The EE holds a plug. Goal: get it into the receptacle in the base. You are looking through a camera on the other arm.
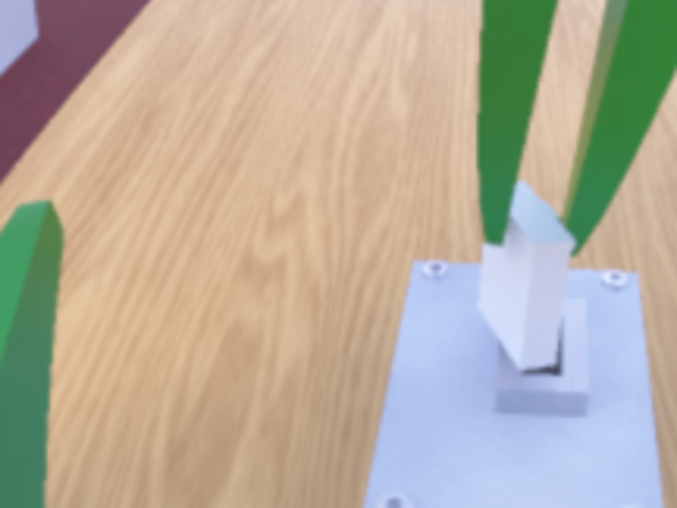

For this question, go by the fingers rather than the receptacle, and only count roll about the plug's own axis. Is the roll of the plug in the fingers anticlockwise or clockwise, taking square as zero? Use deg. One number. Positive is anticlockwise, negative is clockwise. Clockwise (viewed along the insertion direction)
22

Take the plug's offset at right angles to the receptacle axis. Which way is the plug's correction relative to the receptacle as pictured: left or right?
Right

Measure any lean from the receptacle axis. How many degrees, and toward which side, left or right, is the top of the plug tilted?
3 degrees, right

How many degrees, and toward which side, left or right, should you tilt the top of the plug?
3 degrees, left

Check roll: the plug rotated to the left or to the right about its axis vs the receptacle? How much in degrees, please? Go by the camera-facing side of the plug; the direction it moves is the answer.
24° right

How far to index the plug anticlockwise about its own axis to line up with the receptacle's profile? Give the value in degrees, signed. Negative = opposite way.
-24

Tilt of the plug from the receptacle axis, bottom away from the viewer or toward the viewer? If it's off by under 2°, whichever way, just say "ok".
ok

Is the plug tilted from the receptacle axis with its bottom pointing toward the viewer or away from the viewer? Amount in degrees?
1° toward

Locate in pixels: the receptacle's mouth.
(543,340)

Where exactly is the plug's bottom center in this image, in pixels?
(515,336)

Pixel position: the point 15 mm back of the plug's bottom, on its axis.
(522,272)

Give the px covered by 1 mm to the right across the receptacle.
5.0

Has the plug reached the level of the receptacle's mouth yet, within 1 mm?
Yes

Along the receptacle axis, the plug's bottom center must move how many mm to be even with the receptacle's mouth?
0.7 mm

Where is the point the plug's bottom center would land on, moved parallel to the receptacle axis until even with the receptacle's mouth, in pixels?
(515,339)
